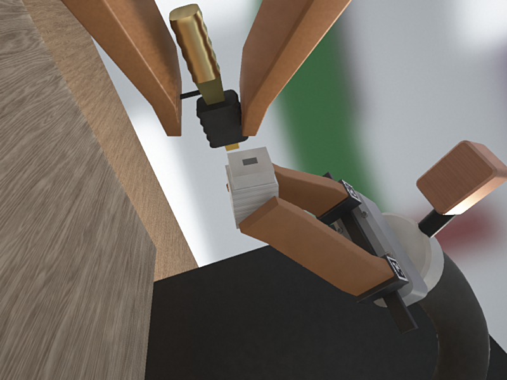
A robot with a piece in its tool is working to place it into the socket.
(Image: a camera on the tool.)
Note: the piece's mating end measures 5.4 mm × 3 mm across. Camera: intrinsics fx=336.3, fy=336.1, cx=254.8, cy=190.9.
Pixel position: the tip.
(232, 147)

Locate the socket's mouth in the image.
(250, 161)

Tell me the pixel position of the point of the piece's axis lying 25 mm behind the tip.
(214, 95)

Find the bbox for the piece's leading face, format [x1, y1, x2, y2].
[226, 143, 239, 151]

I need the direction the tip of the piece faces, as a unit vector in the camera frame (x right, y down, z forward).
[0.21, 0.62, 0.76]

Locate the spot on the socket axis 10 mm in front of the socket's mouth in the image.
(248, 142)

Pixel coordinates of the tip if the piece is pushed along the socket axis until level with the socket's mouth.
(234, 161)

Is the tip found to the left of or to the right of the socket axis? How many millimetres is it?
left, 6.4 mm

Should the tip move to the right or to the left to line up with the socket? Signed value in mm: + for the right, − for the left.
+6.4

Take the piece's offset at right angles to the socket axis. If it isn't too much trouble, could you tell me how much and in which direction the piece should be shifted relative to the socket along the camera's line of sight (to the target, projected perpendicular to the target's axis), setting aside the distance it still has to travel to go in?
1.0 mm toward the camera

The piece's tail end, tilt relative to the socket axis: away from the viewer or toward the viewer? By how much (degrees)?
toward, 1°

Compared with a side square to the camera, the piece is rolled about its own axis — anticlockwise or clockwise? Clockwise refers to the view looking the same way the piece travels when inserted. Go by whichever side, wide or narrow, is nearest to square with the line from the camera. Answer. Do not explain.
clockwise

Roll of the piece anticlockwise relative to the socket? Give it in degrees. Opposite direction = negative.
-6

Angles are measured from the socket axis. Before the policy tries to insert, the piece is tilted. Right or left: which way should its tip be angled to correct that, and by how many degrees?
Left, 10 degrees

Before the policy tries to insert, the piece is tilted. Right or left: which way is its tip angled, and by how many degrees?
Right, 10 degrees
